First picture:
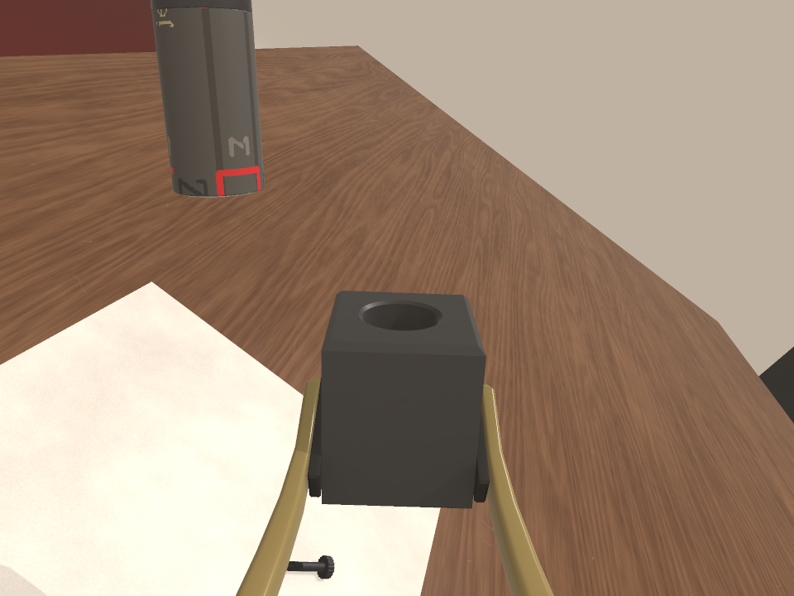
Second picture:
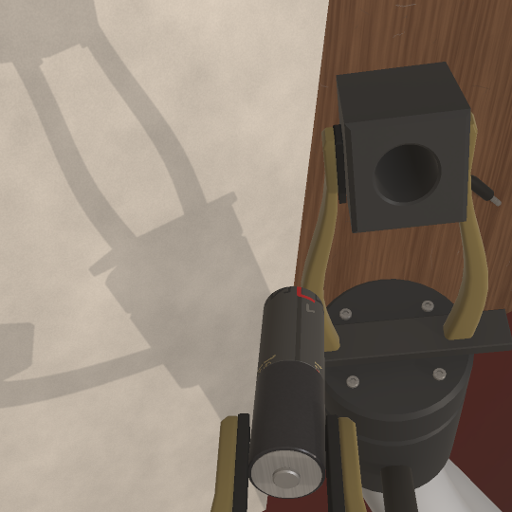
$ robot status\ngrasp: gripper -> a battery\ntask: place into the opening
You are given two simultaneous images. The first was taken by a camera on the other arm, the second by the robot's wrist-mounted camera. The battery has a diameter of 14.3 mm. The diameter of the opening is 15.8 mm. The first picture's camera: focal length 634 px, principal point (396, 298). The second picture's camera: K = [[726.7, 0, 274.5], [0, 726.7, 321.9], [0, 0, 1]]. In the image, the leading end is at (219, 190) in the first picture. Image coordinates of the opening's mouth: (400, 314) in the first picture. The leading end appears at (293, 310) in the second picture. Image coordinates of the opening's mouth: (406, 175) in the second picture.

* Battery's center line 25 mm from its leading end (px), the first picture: (203, 21)
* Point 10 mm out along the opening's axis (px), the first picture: (402, 267)
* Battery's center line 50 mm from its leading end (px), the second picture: (286, 475)
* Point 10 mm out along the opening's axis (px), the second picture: (412, 194)
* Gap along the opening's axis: 0.0272 m
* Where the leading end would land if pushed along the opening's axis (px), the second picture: (292, 248)
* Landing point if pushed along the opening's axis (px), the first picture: (228, 344)
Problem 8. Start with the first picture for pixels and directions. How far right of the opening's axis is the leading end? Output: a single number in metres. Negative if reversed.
-0.0322
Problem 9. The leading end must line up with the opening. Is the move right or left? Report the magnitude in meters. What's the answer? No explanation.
Right, 0.0322 m
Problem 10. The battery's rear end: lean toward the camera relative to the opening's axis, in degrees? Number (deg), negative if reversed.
-1
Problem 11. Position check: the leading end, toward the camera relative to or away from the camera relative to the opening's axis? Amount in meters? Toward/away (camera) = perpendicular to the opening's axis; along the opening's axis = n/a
Toward, 0.0141 m
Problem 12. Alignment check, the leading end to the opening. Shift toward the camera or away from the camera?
Away
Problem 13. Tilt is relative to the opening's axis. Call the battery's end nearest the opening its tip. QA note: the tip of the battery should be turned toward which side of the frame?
Left
